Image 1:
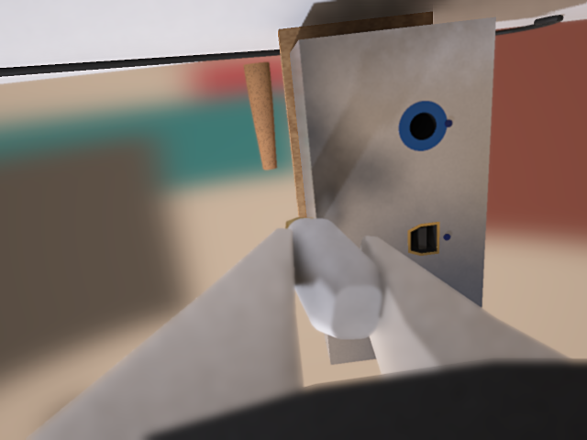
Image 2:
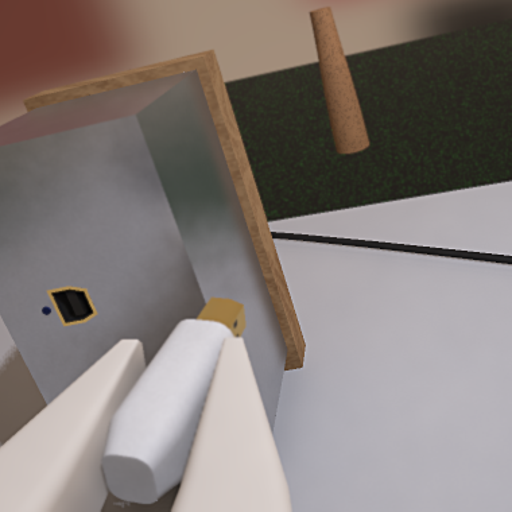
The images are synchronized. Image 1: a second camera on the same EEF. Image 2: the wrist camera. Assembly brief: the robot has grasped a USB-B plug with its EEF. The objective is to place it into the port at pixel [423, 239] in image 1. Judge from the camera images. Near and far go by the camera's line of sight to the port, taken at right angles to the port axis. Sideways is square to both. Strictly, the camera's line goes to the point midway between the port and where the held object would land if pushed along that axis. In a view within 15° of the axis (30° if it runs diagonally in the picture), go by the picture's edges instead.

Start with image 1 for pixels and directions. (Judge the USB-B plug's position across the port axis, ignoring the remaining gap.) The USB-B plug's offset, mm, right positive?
-28 mm
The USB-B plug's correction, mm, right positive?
28 mm
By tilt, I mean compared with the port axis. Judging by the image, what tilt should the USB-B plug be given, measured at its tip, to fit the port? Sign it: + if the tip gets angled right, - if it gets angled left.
9°
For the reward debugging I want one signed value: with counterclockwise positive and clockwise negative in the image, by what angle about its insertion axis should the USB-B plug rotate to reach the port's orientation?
12°
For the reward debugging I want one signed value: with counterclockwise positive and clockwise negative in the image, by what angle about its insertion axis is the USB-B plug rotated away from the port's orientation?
-12°
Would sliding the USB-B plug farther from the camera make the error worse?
No
